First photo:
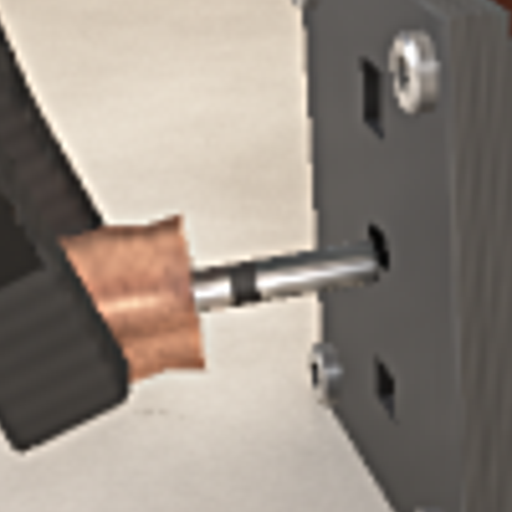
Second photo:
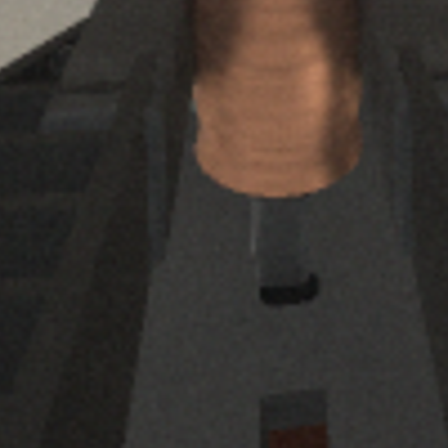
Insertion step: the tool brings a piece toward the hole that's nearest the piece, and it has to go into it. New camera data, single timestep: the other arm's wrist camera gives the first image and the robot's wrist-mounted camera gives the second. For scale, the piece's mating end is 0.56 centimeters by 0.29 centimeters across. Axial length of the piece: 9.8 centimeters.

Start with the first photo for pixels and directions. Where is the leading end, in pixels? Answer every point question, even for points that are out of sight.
(375, 260)
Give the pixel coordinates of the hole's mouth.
(378, 246)
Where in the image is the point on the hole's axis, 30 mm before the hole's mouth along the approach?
(50, 290)
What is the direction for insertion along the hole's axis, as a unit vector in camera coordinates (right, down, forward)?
[0.98, -0.13, 0.13]
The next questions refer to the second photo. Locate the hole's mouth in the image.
(290, 289)
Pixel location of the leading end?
(282, 277)
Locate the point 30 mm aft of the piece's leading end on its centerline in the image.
(276, 26)
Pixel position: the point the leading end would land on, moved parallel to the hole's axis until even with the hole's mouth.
(283, 280)
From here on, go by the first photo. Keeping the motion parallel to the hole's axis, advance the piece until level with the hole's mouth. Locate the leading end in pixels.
(381, 260)
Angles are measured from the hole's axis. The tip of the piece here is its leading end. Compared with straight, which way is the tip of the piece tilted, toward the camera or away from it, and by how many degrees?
Toward the camera, 10°
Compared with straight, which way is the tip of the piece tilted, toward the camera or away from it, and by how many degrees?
Toward the camera, 10°
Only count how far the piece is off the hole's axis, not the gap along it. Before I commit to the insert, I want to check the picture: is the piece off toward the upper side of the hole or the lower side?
It's off toward the lower side in the picture.
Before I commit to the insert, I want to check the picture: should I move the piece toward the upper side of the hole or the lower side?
Move it toward the upper side in the picture.
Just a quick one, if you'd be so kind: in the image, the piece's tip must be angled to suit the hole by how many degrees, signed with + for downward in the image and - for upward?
+2°
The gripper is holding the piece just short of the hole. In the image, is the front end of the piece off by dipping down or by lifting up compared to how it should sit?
up
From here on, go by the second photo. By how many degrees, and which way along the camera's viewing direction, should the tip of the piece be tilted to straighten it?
4° away from the camera
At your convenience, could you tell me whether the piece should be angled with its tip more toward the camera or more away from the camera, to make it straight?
Away
